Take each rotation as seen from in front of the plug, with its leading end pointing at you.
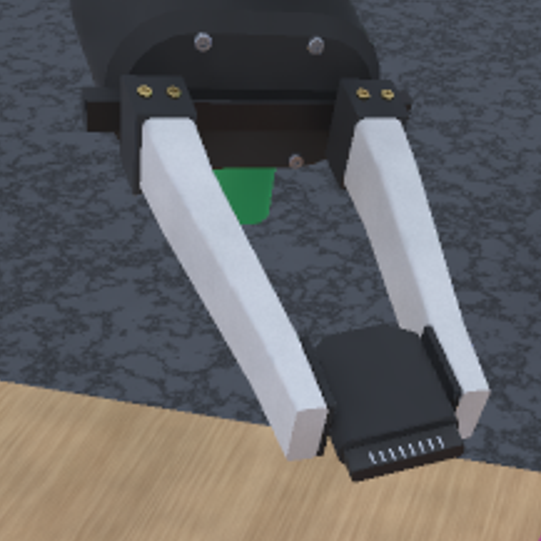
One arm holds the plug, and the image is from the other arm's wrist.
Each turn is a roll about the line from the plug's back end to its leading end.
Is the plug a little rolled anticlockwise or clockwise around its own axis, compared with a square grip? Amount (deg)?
anticlockwise, 10.0°
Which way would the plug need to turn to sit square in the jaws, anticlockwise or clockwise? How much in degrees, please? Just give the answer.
clockwise, 10.0°
